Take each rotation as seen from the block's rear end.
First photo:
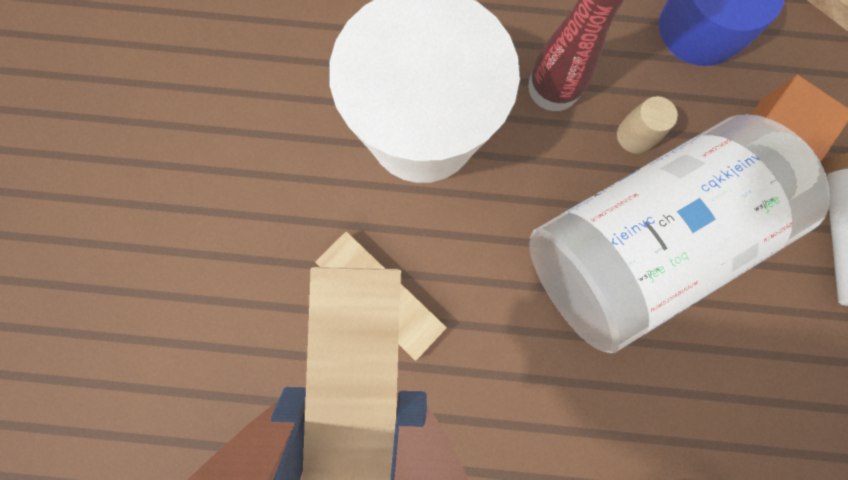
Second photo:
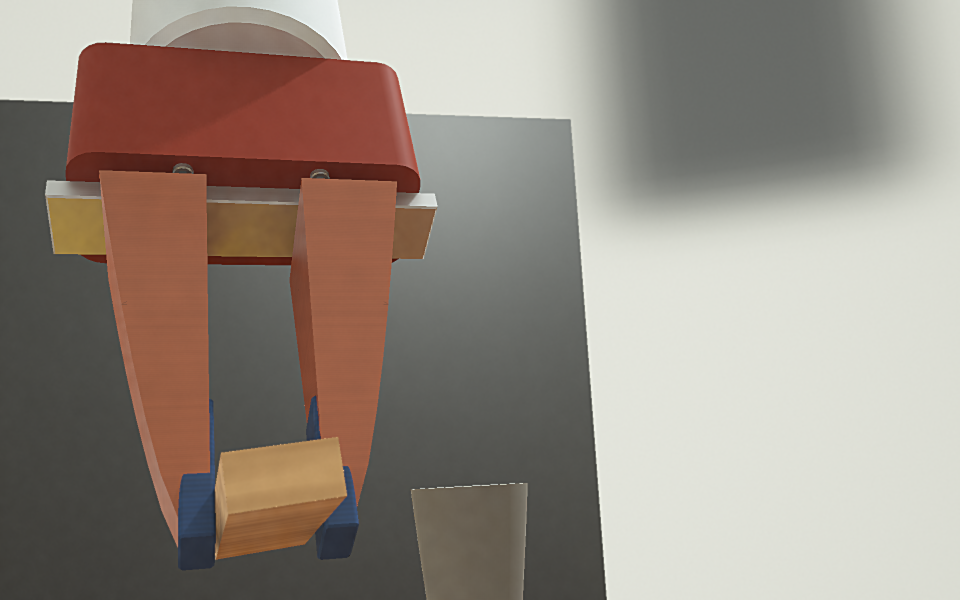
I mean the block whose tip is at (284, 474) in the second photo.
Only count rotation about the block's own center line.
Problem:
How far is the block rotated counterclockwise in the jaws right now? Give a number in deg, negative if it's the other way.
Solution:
-6

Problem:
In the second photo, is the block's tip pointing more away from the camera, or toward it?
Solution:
Toward
